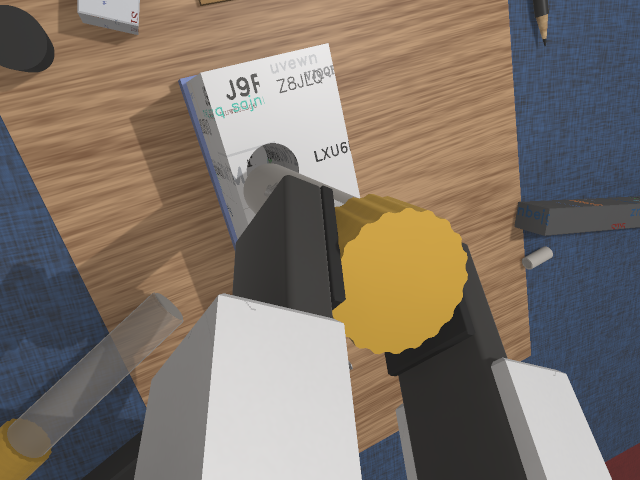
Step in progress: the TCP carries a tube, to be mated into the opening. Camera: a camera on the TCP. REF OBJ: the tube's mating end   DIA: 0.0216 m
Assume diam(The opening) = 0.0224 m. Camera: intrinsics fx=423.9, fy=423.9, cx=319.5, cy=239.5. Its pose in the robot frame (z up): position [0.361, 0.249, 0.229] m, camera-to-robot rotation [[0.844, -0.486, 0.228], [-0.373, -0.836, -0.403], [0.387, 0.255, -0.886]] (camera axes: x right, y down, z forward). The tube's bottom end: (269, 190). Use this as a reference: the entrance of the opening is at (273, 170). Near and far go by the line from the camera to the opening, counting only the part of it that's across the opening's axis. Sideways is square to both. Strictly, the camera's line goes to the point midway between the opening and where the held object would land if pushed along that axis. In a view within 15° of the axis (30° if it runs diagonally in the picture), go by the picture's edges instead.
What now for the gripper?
Tilt the tube's back end 4 degrees farther from the camera, pivoting on its tip. Move the tube 7.8 mm up in the image. Then push it straight in.
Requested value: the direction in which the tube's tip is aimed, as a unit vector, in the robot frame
[0.06, -0.03, -1.00]
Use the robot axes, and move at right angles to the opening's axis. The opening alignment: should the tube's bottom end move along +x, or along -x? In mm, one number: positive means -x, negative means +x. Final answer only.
-5.8
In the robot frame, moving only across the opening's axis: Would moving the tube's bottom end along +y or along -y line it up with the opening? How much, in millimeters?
+y, 5.2 mm
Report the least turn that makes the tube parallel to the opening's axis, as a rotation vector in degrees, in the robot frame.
[2, 4, 0]
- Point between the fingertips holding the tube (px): (355, 241)
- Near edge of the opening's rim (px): (249, 159)
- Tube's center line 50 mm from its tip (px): (306, 215)
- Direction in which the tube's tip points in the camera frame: [-0.32, -0.26, 0.91]
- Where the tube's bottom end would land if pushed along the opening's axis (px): (266, 188)
